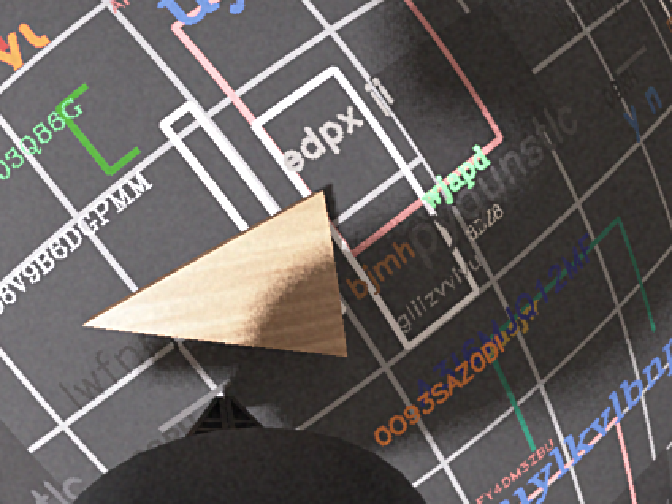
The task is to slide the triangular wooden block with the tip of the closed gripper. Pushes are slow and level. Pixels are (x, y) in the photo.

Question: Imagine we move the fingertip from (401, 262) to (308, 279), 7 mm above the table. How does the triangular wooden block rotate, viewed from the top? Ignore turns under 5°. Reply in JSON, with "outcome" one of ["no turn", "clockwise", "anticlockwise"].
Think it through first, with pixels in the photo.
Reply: In the photo, it goes mostly left.
The center of mass is at (250, 288).
The push's line passes through the center of mass.
Pushing left, through the center of mass, slides it with almost no turn.
Answer: {"outcome": "no turn"}
